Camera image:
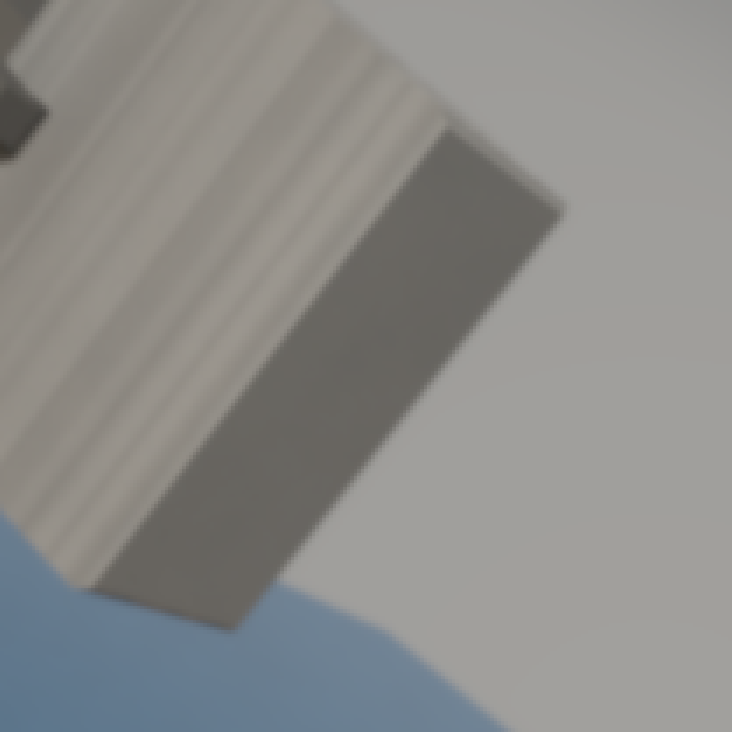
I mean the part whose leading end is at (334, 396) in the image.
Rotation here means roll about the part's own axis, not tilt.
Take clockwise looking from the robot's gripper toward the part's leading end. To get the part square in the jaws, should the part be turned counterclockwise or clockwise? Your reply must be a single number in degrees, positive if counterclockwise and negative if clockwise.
+5

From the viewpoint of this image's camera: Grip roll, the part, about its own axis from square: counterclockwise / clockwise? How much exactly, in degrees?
counterclockwise, 5°
